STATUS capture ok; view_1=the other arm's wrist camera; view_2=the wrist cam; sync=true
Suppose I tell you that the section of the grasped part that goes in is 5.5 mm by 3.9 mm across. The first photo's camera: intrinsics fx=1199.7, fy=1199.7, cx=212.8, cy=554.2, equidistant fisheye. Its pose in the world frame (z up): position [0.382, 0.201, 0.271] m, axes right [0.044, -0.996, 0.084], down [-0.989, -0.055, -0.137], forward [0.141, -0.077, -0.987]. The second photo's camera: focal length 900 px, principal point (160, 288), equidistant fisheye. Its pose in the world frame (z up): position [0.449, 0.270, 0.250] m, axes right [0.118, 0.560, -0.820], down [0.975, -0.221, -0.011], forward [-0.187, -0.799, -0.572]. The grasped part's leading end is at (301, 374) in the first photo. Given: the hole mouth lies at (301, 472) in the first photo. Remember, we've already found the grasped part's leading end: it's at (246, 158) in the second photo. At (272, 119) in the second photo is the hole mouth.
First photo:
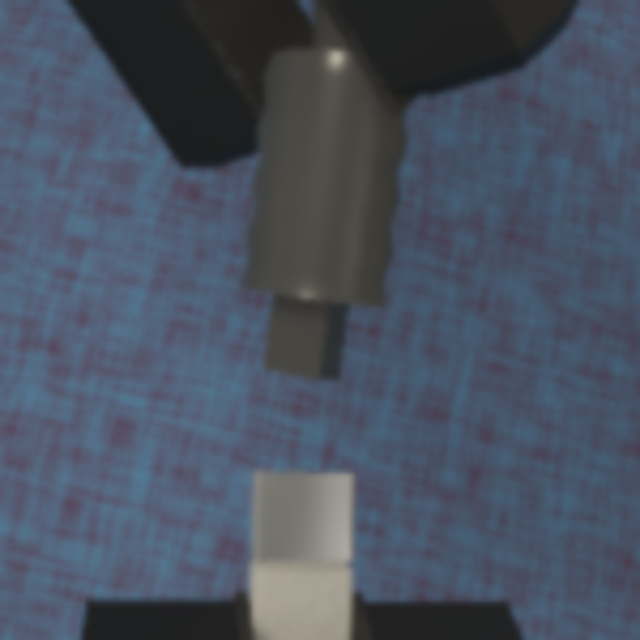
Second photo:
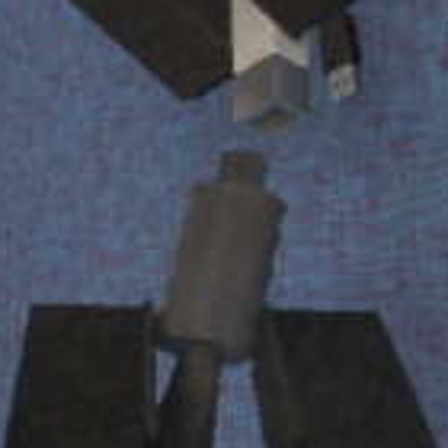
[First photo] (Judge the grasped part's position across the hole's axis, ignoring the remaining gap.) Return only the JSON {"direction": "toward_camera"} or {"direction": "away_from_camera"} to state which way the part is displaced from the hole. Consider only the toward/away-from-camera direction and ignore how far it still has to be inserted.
{"direction": "toward_camera"}

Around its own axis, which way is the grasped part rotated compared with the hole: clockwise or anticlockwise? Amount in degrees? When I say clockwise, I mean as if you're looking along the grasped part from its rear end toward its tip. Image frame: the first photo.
clockwise, 34°

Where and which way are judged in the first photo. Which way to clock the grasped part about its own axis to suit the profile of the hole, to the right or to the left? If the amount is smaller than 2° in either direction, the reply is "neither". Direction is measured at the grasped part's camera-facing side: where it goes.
right

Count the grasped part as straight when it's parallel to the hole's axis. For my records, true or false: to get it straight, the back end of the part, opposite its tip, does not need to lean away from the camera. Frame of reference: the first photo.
False

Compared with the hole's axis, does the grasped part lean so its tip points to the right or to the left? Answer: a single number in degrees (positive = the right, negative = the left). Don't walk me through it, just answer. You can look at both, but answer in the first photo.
-7

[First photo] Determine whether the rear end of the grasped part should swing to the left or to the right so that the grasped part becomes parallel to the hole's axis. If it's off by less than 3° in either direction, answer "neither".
left

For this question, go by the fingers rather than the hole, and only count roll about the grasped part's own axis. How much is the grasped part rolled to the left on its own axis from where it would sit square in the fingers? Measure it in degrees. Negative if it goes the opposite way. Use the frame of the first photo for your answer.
-21
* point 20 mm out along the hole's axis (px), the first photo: (302, 255)
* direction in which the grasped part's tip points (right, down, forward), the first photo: [-0.12, 0.96, 0.25]
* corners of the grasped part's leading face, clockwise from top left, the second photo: (222, 149), (262, 151), (269, 166), (230, 165)
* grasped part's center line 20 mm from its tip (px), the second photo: (214, 295)
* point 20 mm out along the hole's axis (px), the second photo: (276, 250)
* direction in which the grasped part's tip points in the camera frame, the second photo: [0.23, -0.90, 0.36]
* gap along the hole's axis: 8.5 mm
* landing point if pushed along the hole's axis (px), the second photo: (245, 104)
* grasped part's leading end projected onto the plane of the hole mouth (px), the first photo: (300, 472)

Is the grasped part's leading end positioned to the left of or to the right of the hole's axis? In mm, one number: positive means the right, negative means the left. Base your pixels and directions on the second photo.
-3.7

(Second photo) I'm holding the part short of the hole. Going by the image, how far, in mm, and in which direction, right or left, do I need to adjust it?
3.7 mm, right
